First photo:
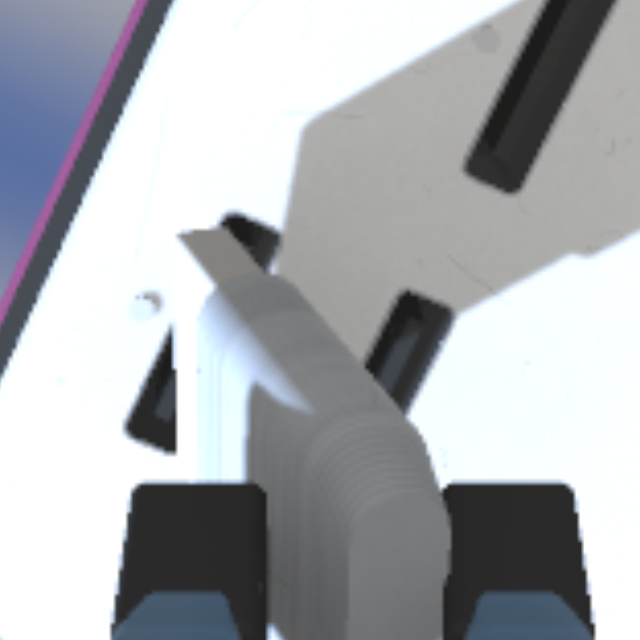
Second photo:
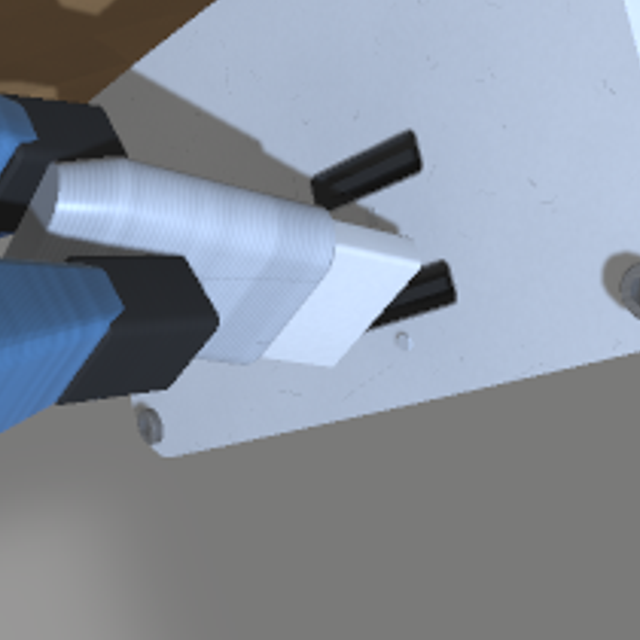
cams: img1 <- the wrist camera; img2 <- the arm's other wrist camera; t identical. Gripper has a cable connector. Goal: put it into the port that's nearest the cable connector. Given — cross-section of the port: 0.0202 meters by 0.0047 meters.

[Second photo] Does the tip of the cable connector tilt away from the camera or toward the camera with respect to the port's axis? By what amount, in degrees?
Toward, 3°
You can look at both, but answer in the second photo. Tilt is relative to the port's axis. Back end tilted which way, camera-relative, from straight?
Away from the camera.
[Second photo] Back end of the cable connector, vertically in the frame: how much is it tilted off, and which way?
18°, up
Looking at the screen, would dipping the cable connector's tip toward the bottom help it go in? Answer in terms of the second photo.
No
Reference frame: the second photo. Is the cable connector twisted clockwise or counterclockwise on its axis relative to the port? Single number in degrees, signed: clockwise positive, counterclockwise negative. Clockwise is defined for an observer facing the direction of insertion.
-25
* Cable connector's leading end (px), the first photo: [202, 348]
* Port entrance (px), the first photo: [202, 335]
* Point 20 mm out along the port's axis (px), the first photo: [197, 423]
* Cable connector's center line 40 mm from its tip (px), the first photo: [386, 610]
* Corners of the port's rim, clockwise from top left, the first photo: [228, 210], [283, 235], [177, 455], [122, 432]
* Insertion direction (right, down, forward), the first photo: [-0.05, -0.28, 0.96]
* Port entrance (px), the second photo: [394, 299]
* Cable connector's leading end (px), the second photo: [370, 304]
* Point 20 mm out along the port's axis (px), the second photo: [257, 330]
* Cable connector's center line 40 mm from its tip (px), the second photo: [43, 241]
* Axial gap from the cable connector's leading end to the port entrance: 4 mm
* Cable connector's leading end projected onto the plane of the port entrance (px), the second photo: [394, 299]
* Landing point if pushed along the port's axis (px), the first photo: [203, 333]
